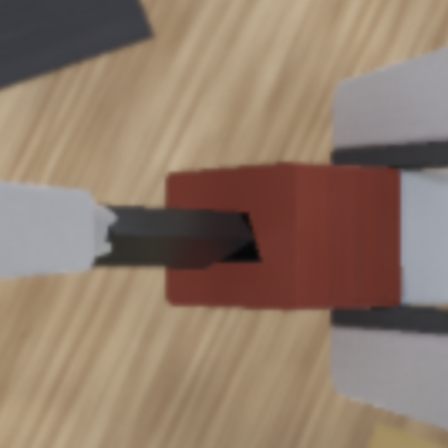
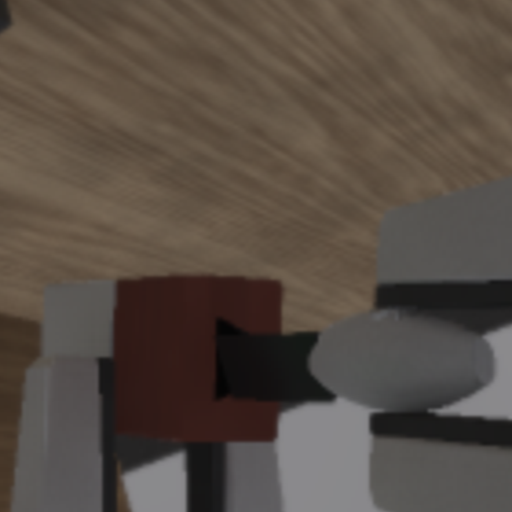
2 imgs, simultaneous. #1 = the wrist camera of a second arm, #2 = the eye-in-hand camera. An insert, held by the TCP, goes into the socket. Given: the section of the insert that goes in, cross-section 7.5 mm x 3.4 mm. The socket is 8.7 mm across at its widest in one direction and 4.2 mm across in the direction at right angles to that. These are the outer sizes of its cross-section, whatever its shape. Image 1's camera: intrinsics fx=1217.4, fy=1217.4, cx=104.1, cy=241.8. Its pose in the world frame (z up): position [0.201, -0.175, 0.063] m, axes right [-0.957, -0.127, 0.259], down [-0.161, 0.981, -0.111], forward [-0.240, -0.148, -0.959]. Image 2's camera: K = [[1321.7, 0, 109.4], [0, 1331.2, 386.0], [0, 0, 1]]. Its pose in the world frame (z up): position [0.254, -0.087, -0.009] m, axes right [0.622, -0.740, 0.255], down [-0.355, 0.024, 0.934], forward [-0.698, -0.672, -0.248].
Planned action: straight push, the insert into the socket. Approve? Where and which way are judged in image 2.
No. Twist the insert 22° clockwise, as seen from its tail end. Then slide it straight in.
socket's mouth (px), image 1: (226, 237)
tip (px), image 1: (227, 237)
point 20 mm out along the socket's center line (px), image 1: (52, 236)
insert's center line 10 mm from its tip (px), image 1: (143, 235)
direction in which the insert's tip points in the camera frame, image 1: [0.81, 0.02, 0.59]
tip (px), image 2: (233, 362)
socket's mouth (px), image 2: (232, 359)
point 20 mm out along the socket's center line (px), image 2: (356, 362)
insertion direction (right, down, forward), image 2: [-0.52, -0.03, 0.85]
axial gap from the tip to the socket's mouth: 0.2 mm
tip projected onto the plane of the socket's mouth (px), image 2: (232, 362)
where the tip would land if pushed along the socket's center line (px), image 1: (228, 237)

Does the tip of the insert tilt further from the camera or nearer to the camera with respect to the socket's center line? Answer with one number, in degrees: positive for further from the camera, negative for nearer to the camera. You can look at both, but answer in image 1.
-1
